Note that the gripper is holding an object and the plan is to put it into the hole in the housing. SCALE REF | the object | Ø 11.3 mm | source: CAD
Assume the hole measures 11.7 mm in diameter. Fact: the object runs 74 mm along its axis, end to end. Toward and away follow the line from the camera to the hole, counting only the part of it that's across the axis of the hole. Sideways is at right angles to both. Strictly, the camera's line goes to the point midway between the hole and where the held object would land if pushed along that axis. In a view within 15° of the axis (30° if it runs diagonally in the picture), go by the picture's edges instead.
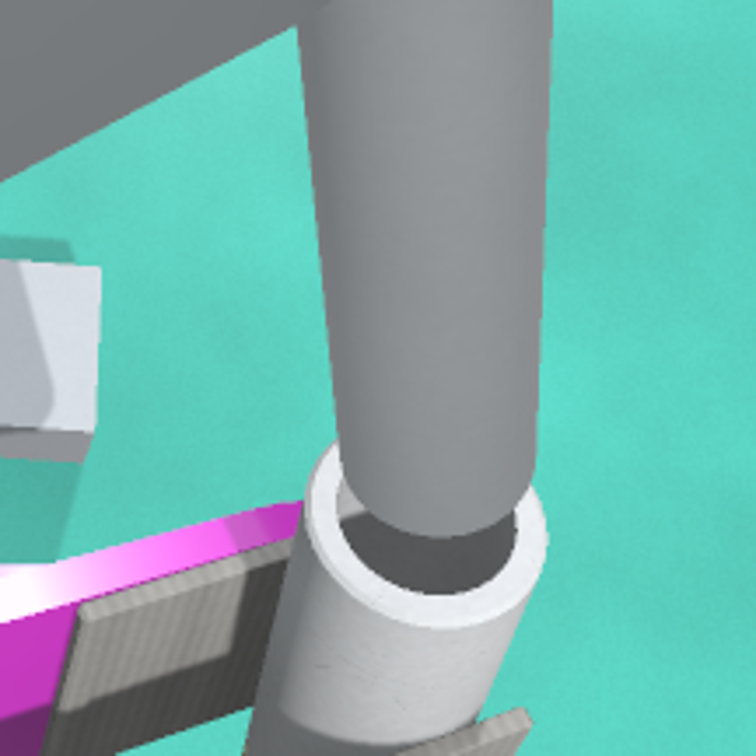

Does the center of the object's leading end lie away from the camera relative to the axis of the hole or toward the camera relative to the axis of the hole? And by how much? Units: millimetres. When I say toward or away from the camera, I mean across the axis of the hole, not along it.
toward, 3.9 mm
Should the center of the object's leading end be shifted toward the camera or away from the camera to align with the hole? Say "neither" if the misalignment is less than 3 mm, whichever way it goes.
away
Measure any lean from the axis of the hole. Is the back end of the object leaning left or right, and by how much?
Left, 10°
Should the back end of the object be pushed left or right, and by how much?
Right, 10°
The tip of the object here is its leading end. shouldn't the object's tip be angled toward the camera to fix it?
yes
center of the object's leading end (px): (436, 451)
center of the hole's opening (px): (426, 513)
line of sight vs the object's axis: 32°
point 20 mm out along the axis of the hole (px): (488, 326)
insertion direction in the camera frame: [-0.04, 0.69, 0.72]
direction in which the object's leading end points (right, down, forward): [0.16, 0.68, 0.72]
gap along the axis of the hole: 12.3 mm
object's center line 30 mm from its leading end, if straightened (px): (551, 95)
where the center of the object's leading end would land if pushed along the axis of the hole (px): (401, 559)
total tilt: 11°
